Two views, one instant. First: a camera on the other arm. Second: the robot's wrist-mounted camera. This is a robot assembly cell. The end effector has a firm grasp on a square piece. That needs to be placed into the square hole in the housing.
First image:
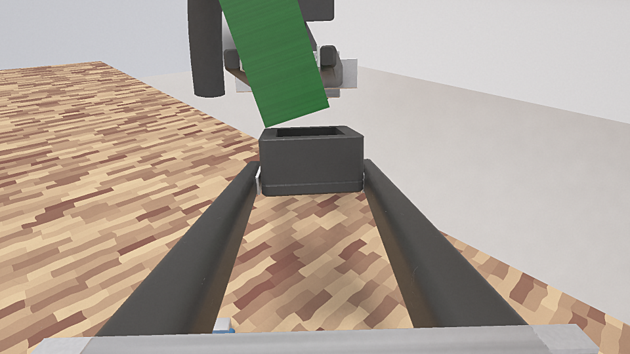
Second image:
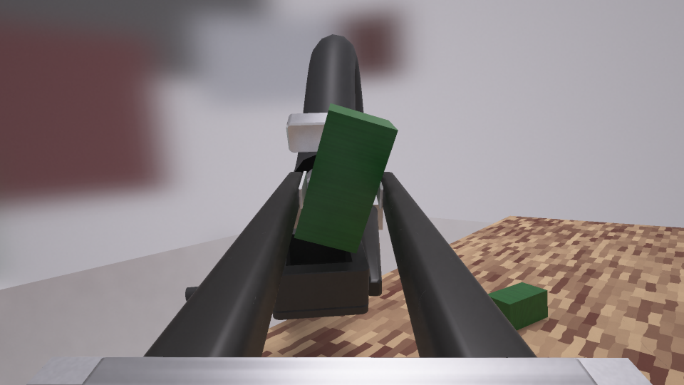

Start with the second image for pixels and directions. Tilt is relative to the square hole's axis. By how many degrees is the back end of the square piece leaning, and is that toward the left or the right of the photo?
17°, toward the right.
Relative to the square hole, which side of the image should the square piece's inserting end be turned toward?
Right
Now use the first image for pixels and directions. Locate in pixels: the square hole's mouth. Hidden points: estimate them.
(308, 131)
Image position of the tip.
(298, 114)
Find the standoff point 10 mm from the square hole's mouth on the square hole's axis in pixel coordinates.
(307, 109)
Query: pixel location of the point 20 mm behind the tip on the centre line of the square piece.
(284, 70)
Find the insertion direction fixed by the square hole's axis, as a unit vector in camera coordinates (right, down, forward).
[0.02, 0.97, 0.26]
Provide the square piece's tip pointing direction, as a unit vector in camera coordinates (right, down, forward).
[0.31, 0.91, 0.27]
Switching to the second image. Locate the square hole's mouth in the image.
(318, 247)
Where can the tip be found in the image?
(326, 231)
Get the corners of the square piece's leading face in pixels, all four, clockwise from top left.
(300, 212), (353, 226), (356, 253), (293, 237)
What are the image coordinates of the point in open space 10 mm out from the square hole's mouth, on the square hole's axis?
(317, 228)
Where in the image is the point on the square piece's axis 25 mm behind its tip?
(341, 183)
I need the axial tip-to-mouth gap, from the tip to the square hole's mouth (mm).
8.0
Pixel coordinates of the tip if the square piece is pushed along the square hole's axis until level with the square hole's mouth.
(326, 246)
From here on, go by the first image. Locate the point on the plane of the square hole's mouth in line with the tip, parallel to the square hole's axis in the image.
(299, 132)
